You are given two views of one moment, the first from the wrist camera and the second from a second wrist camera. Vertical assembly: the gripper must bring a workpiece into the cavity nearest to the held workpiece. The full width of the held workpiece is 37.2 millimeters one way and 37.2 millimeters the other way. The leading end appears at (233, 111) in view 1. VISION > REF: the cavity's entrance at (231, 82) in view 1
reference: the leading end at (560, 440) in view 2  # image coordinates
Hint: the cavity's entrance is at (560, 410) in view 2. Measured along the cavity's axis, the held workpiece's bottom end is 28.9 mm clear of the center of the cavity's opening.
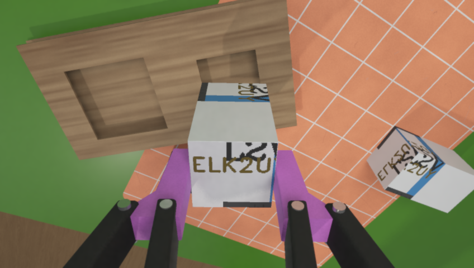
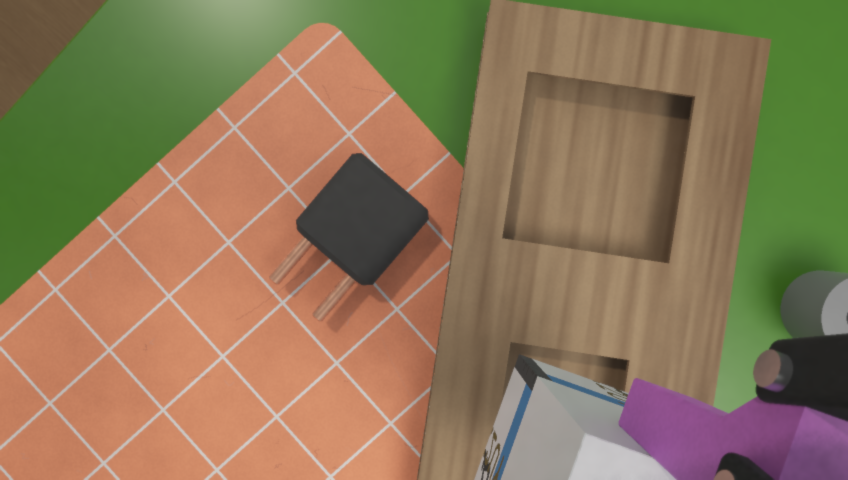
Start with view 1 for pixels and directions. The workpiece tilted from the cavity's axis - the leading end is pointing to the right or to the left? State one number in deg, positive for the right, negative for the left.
0.8
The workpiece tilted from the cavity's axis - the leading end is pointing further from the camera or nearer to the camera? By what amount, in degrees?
Further, 0.3 degrees
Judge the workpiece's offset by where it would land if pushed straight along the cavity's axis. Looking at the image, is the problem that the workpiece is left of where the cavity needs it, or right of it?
It's right of it.
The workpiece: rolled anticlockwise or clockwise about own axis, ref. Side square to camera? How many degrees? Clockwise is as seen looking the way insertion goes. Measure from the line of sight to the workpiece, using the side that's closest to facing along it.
0.0 degrees
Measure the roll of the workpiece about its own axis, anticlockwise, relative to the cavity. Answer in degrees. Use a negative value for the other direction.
-11.1
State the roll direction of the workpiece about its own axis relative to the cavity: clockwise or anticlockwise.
Clockwise
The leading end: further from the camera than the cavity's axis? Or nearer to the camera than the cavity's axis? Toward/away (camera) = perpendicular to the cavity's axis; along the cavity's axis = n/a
Further
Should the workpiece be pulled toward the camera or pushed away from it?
pulled
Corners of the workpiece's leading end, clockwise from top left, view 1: (201, 82), (265, 83), (262, 137), (204, 136)
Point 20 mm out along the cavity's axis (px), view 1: (231, 95)
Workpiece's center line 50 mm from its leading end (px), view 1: (232, 160)
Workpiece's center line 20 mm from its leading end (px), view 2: (580, 471)
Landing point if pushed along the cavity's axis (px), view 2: (539, 407)
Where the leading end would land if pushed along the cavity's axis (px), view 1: (233, 91)
